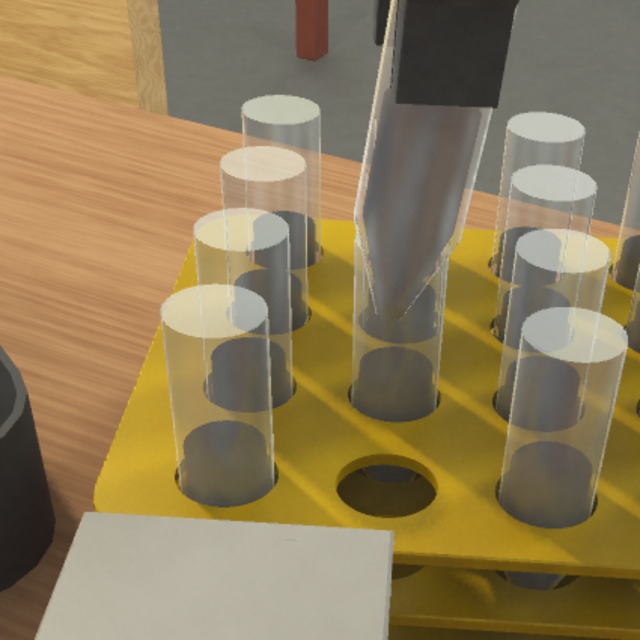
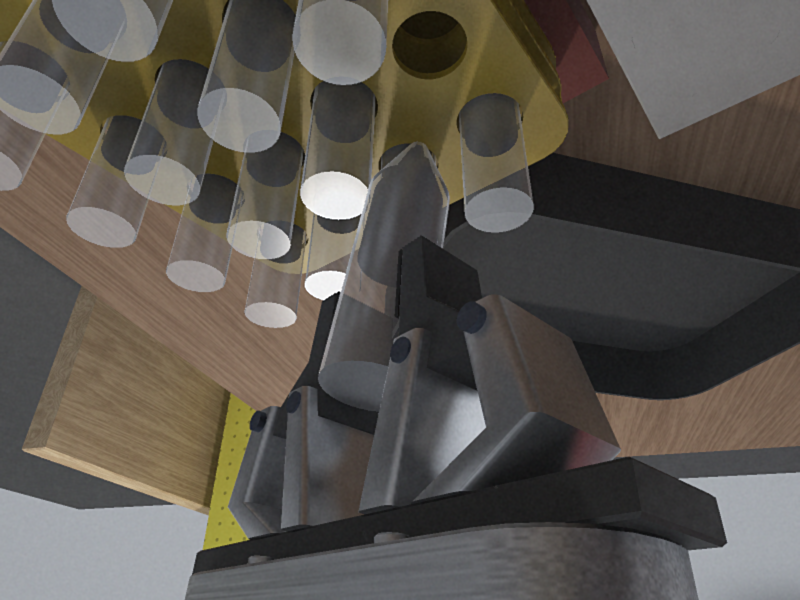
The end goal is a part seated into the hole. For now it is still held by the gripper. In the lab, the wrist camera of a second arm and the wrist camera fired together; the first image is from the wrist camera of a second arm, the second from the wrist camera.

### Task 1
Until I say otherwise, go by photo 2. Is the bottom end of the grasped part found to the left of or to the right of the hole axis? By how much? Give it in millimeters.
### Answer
Left, 3.5 mm

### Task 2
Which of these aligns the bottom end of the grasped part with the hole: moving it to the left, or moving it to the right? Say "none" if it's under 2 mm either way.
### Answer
Right

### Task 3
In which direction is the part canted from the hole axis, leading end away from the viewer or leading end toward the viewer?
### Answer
Away

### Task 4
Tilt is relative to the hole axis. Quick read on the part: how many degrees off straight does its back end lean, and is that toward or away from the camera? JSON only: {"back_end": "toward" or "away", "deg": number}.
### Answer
{"back_end": "toward", "deg": 5}

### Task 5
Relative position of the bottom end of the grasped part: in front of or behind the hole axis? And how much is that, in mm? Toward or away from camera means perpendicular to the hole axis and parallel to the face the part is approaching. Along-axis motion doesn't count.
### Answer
Behind, 4.1 mm

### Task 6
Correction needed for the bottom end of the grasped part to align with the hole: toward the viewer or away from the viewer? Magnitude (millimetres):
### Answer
Toward, 4.1 mm
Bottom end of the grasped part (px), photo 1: [388, 314]
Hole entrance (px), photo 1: [386, 484]
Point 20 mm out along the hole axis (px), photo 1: [390, 405]
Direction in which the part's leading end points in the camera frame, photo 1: [-0.20, 0.75, 0.64]
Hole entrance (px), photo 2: [429, 47]
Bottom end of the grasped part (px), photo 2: [418, 149]
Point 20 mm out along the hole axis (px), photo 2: [430, 92]
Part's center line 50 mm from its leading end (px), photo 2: [387, 302]
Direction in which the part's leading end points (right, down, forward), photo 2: [0.15, -0.80, 0.58]
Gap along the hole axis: 37.0 mm
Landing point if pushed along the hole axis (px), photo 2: [417, 60]
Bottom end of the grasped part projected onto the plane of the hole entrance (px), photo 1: [381, 469]

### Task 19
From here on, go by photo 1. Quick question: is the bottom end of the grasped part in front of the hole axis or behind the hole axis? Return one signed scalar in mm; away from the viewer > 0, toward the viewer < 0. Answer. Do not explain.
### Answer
5.3

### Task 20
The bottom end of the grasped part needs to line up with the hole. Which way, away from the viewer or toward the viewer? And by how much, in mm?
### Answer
Toward, 5.3 mm
